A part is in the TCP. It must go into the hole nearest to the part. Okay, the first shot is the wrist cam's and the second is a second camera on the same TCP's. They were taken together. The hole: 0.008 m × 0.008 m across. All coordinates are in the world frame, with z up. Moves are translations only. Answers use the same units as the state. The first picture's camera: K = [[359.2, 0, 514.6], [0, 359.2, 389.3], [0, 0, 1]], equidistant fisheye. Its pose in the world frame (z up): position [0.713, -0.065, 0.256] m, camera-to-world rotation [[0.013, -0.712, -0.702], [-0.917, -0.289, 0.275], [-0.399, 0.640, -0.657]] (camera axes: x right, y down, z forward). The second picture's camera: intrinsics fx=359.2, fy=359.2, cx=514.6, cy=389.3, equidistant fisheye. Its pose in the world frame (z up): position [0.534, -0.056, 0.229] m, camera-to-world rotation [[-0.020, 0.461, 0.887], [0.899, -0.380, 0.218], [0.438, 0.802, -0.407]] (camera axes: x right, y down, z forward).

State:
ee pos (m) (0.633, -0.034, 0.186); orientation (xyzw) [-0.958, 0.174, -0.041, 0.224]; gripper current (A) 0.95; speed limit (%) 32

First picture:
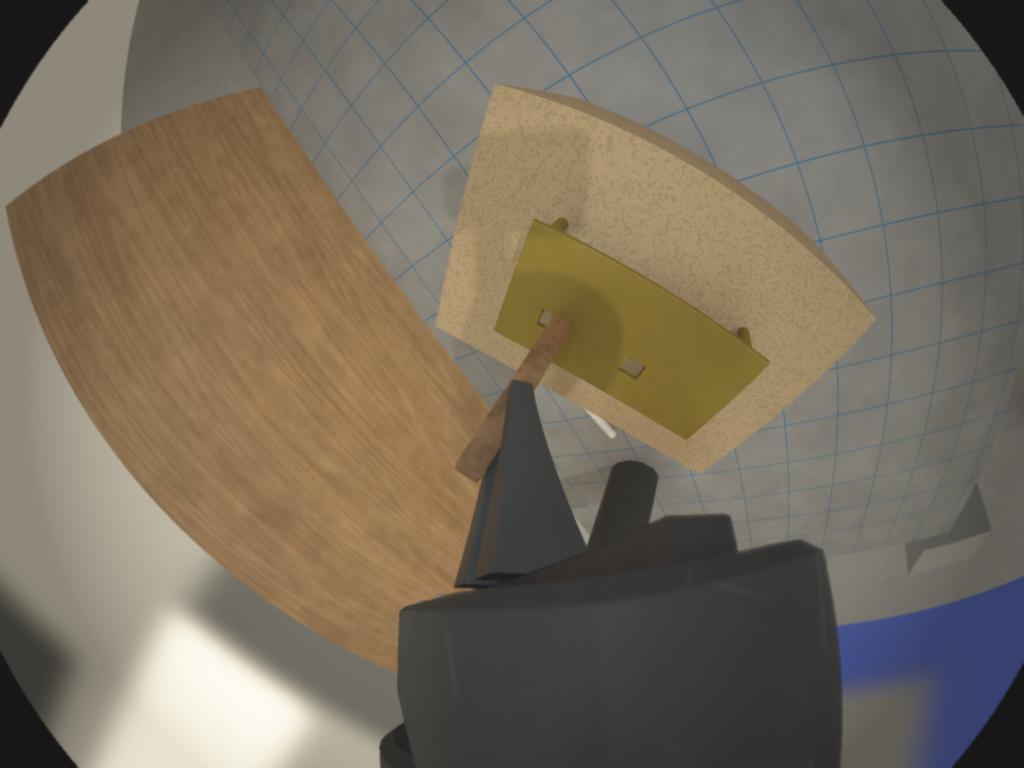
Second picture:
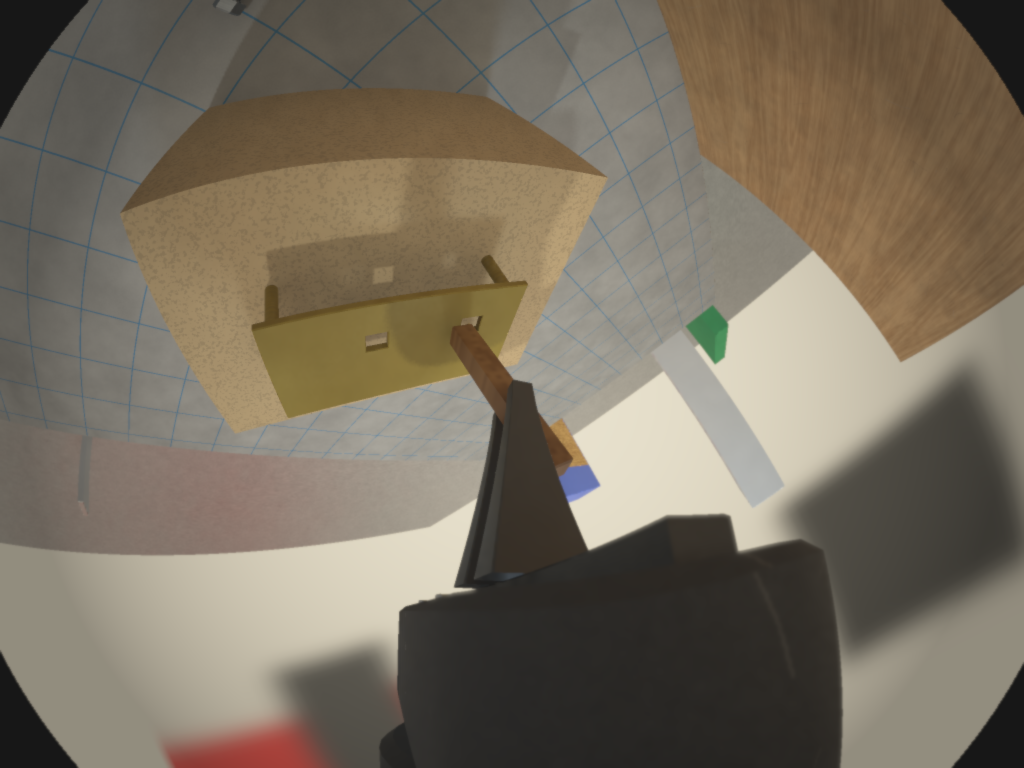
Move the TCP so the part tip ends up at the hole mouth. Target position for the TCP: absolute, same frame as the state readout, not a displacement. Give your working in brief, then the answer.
Now at (0.633, -0.034, 0.186)
Move by (-0.001, 0.005, -0.001)
x: 0.633 - 0.001 = 0.632
y: -0.034 + 0.005 = -0.029
z: 0.186 - 0.001 = 0.185
Final answer: (0.632, -0.029, 0.185)

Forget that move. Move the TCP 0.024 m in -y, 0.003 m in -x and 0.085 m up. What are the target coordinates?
(0.630, -0.058, 0.271)

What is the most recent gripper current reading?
0.95 A
